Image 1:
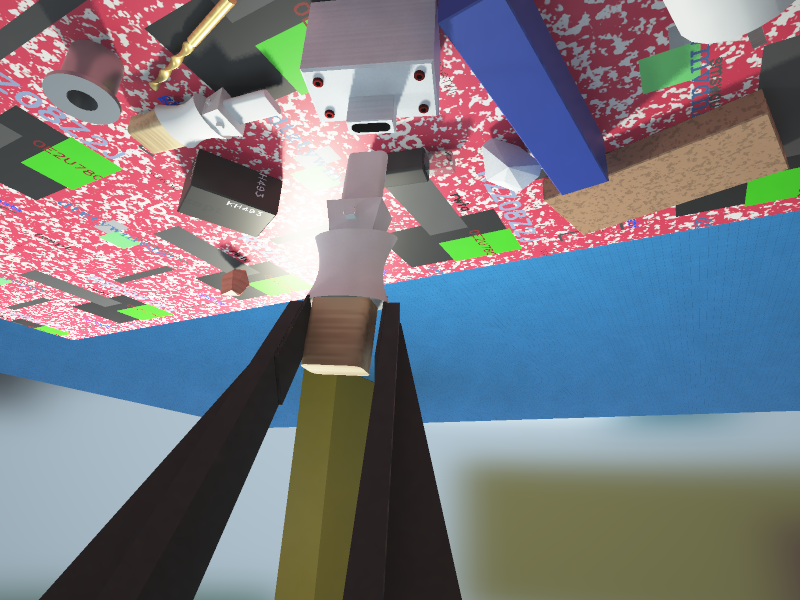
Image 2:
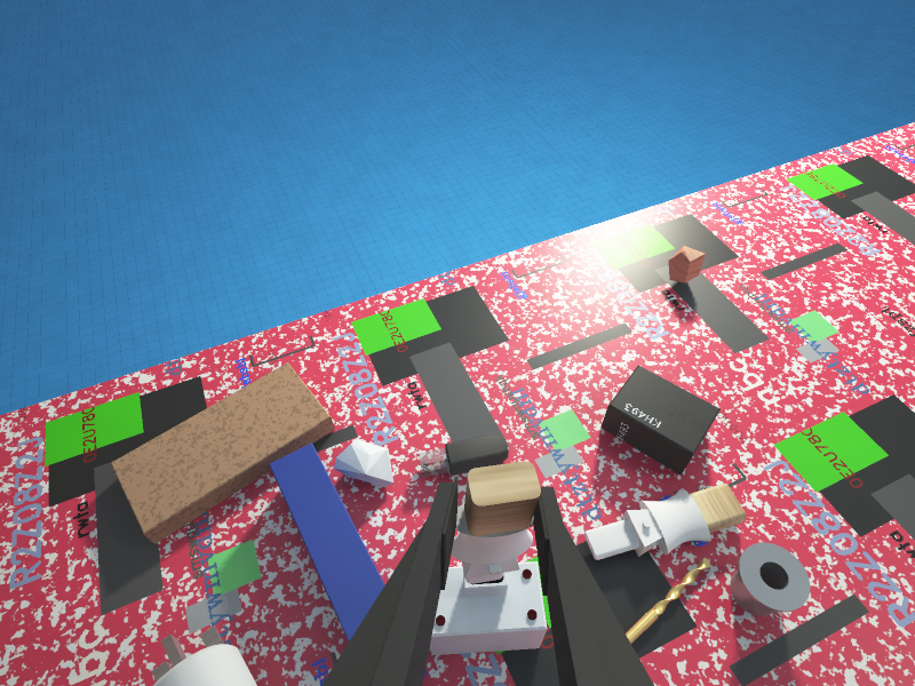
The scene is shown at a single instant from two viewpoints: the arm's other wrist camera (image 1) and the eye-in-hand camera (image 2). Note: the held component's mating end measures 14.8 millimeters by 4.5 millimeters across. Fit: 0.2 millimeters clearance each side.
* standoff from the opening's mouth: 16.6 mm
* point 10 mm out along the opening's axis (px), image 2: (485, 569)
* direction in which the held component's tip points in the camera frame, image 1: [0.10, -0.92, 0.37]
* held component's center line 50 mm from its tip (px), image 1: (348, 282)

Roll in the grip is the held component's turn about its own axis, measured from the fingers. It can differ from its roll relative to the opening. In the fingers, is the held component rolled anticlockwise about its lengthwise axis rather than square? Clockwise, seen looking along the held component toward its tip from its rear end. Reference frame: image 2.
yes
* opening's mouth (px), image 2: (485, 577)
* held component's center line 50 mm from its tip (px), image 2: (495, 524)

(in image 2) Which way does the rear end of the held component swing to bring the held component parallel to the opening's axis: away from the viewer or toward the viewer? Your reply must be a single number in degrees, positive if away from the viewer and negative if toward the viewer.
-0.5

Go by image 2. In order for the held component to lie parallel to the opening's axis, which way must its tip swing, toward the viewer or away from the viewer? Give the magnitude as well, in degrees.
away, 0.5°

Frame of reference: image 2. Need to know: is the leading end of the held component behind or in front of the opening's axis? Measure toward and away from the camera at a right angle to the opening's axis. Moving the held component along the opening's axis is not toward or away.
in front
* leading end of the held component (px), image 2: (484, 576)

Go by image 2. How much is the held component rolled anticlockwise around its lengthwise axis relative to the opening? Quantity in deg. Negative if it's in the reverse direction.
6.3

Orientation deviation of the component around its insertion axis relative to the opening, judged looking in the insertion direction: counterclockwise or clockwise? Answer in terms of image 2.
counterclockwise
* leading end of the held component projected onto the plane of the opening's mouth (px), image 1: (371, 118)
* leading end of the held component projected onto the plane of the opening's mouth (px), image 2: (483, 589)
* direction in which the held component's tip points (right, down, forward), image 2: [-0.03, 0.64, 0.77]
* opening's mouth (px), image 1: (370, 127)
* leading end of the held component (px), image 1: (368, 155)
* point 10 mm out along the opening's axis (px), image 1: (368, 148)
